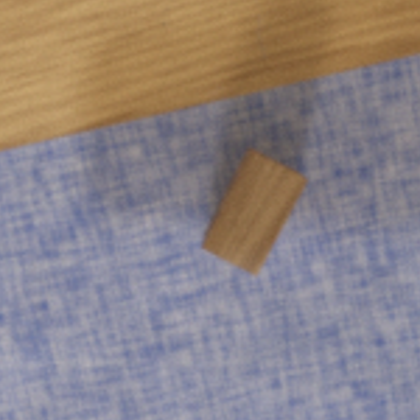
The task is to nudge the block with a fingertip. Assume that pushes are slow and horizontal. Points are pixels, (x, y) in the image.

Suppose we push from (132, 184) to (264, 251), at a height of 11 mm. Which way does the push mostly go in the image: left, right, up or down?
right

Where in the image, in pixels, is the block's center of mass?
(252, 209)

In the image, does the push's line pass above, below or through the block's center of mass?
Below it

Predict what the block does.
It slides, and turns counterclockwise by about 70° (seen from above).
